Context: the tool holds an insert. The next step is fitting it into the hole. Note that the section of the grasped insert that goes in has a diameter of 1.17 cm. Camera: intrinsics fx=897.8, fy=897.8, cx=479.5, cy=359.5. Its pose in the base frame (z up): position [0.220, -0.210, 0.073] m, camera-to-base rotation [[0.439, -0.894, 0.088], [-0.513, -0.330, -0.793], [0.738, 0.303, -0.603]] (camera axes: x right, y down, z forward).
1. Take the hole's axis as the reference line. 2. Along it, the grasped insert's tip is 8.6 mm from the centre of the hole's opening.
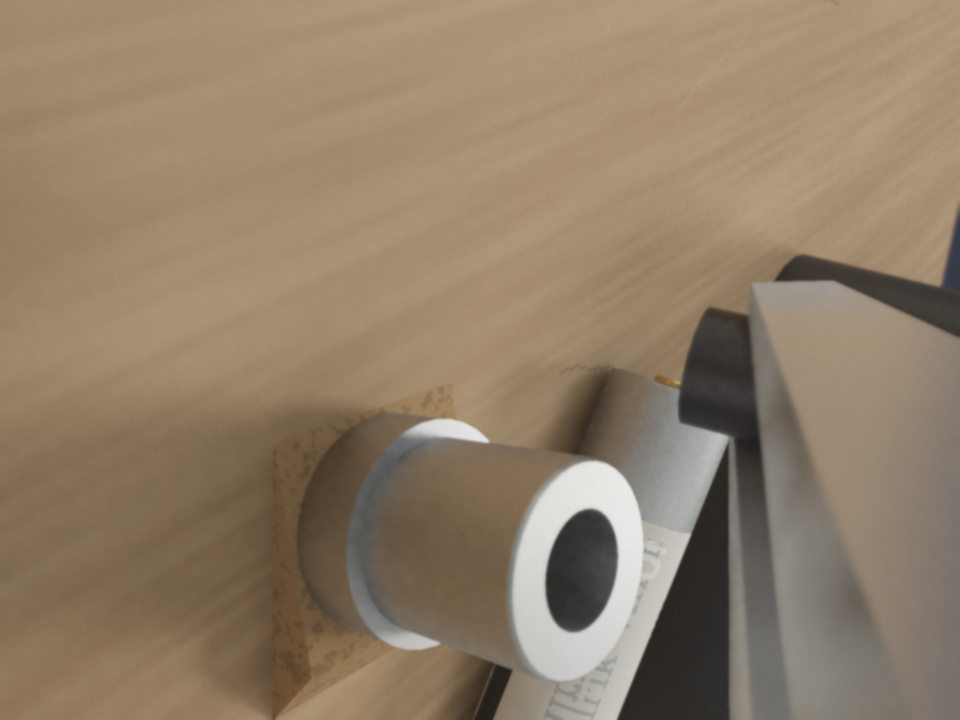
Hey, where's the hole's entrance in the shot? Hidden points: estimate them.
(583, 570)

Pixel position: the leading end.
(696, 365)

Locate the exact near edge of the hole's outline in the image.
(545, 570)

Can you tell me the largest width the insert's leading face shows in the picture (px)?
120

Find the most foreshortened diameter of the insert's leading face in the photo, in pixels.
22

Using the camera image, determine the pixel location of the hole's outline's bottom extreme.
(575, 633)

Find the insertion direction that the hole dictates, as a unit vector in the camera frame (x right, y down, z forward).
[-0.73, -0.04, 0.68]

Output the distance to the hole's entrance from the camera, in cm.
9.3 cm

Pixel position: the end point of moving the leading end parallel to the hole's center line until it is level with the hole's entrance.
(622, 361)

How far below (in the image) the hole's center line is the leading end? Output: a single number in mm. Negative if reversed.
-21.5

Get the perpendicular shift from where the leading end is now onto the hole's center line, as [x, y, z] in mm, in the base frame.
[-20.9, -1.9, 5.1]

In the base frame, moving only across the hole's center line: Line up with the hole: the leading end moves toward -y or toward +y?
-y

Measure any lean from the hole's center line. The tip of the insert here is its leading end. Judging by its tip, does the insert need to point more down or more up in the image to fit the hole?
down

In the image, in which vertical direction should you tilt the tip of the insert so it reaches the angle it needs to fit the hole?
Down

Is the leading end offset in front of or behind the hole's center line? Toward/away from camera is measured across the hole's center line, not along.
behind

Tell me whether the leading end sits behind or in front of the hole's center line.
behind

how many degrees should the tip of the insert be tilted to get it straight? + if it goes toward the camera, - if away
-20°

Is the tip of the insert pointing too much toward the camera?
Yes

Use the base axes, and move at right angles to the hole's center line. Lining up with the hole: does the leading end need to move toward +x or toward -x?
-x

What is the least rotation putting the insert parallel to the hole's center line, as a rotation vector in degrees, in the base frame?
[-20, 5, 4]
